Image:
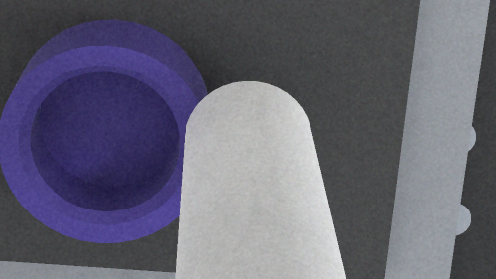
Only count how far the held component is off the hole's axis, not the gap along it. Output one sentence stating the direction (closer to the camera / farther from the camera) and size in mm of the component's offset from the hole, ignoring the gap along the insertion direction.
The component is 3.2 mm closer to the camera.

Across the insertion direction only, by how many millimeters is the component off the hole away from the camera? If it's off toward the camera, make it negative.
-3.2 mm

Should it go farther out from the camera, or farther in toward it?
Farther out from the camera, 3.2 mm.

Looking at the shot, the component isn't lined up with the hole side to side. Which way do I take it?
Left
